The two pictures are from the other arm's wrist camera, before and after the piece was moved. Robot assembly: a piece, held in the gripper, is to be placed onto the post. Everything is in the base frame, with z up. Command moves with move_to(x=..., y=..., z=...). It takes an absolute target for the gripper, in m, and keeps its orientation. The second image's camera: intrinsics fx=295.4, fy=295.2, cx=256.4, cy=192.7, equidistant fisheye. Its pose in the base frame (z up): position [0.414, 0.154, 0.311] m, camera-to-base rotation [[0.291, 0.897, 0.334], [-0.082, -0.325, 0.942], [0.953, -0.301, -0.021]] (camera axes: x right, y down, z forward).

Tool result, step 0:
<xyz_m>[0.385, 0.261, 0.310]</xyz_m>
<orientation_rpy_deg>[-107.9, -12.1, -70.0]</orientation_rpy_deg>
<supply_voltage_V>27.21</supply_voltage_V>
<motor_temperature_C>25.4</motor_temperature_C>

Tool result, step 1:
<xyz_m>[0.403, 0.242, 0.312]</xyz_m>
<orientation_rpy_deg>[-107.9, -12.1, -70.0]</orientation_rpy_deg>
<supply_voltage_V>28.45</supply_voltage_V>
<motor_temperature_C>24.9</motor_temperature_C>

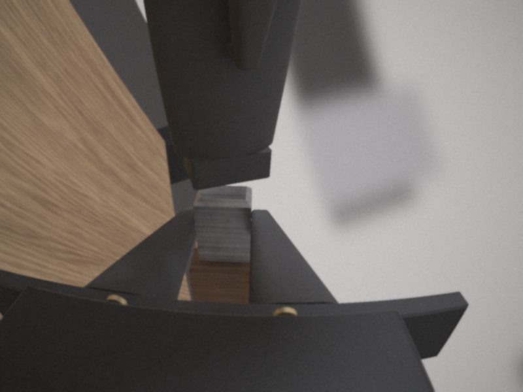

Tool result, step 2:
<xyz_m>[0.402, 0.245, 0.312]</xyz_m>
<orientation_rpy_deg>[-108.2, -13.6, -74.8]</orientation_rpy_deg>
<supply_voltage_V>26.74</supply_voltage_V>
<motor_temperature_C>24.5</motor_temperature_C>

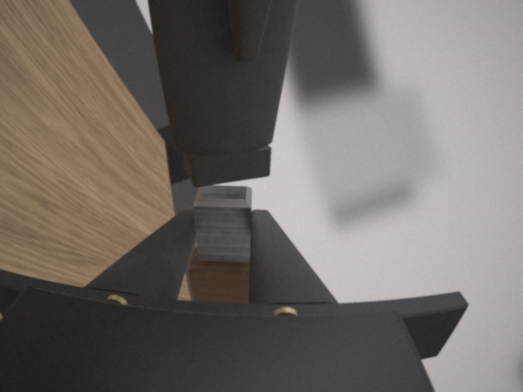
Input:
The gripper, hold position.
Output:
move_to(x=0.402, y=0.245, z=0.312)

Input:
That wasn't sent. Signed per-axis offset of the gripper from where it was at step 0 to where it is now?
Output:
[0.017, -0.016, 0.002]

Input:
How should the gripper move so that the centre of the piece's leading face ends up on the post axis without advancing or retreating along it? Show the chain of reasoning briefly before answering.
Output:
Now at [0.402, 0.245, 0.312]
Move by [0.001, -0.004, -0.001]
x: 0.402 + 0.001 = 0.403
y: 0.245 - 0.004 = 0.241
z: 0.312 - 0.001 = 0.311
So: move_to(x=0.403, y=0.241, z=0.311)
